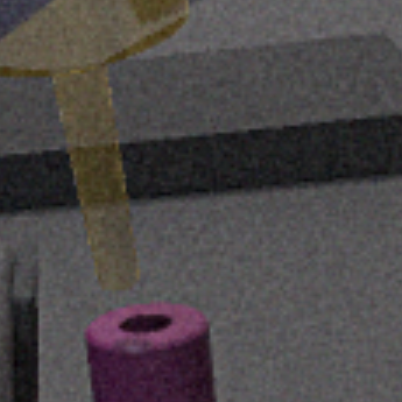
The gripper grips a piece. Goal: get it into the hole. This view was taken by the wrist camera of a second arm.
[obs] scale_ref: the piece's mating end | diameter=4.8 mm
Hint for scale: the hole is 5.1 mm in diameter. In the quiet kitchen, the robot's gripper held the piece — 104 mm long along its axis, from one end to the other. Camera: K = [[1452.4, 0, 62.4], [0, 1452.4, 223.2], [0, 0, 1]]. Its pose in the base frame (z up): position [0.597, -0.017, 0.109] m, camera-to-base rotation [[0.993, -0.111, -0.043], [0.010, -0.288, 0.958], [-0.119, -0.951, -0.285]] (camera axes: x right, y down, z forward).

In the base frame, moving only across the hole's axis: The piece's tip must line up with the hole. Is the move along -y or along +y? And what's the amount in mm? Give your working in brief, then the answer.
Move right ≈ 2.0 mm, along [1.00, 0.00, 0.00]
Move to the far side ≈ 2.3 mm, along [0.00, 1.00, 0.00]
y: 2.0 × 0.0 + 2.3 × 1.0 = 2.3 mm
=> +y, 2.3 mm

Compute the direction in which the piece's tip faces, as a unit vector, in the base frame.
[0.07, 0.16, -0.98]

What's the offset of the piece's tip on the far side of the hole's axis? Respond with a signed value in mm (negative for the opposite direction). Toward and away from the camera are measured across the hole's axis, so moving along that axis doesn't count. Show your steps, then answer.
Tip at (119, 280), hole at (146, 323)
Gap along the axis ≈ 5.4 mm
Pushed straight in, it lands at (125, 334)
Its miss has a component of 8.9 px to the near side
Scale that way ≈ 3.83 px/mm
Offset = 8.9 / 3.83 = 2.3 mm
=> -2.3

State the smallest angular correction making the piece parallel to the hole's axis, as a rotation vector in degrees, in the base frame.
[-9, 4, 0]

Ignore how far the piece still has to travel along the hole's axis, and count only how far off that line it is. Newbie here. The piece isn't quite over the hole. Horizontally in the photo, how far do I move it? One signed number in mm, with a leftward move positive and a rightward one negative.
-2.0 mm

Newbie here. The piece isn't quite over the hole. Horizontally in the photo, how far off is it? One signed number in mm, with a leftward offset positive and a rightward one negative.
+2.0 mm

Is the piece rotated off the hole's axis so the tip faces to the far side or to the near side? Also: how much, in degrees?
Far side, 9°

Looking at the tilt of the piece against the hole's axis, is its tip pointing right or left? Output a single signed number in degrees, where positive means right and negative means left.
4

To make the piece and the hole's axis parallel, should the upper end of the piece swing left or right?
Right
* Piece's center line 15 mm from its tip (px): (90, 132)
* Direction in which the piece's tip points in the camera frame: [0.19, 0.88, 0.43]
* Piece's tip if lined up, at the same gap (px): (140, 270)
